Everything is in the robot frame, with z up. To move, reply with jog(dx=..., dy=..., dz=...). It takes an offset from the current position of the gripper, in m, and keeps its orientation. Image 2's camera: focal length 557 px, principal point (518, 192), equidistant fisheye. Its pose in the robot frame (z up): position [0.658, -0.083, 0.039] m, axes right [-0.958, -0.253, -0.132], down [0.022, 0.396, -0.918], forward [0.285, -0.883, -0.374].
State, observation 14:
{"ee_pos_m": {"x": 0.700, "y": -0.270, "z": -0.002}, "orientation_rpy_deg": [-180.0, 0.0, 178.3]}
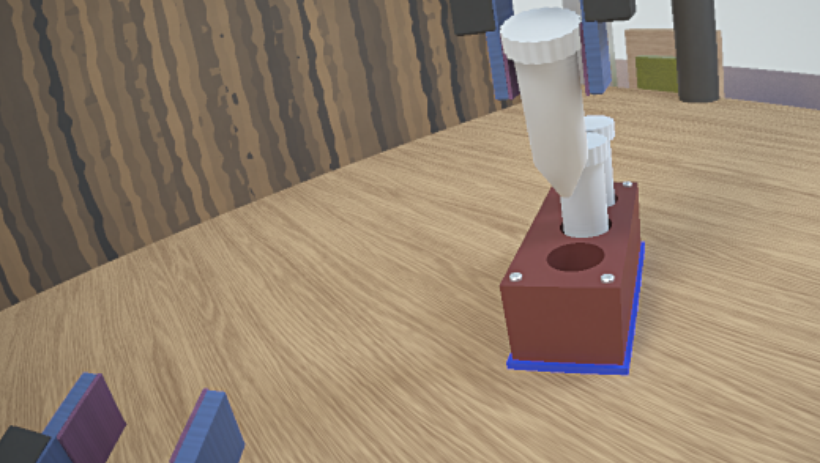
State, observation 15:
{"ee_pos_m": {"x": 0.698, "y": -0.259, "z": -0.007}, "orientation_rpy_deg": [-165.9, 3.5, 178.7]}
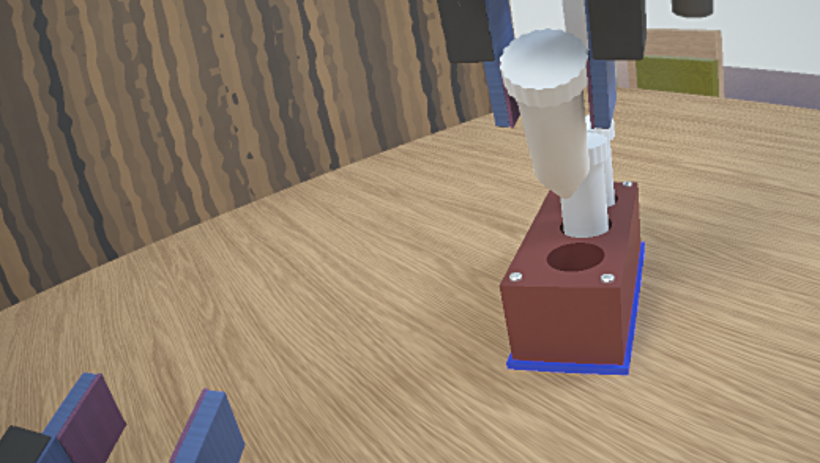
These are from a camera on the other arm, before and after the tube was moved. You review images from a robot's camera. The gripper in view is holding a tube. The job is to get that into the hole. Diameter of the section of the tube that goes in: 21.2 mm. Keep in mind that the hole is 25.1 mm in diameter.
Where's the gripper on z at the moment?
-0.007 m
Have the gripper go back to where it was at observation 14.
jog(dx=0.002, dy=-0.011, dz=0.005)
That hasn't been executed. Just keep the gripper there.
jog(dx=0.000, dy=0.000, dz=0.000)
